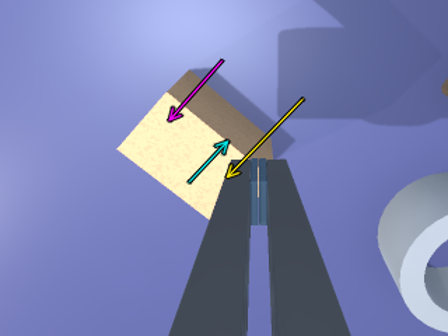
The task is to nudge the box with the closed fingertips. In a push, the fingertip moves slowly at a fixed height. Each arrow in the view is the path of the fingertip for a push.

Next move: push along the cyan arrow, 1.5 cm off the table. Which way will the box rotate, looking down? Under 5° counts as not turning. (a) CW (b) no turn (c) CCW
c
